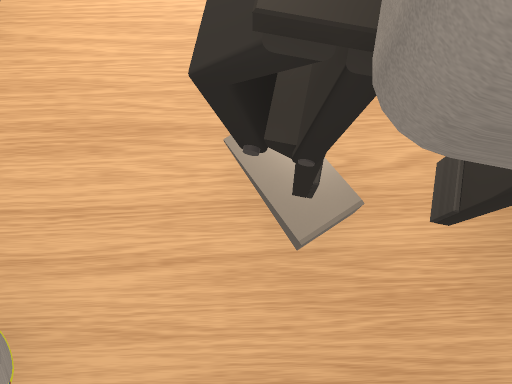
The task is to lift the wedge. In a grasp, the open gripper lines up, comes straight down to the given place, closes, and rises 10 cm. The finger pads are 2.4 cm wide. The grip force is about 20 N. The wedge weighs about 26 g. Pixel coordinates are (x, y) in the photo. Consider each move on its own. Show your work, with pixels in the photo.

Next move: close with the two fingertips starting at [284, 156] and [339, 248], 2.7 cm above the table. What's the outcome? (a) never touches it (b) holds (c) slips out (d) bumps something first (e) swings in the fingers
Way in: clear.
Between the pads: nothing. They close 0.3 cm short of it.
Answer: a

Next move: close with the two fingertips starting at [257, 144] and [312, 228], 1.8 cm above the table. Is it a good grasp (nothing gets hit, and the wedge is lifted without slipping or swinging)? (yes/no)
Way in: a finger hits the wedge at [337, 215].
Answer: no
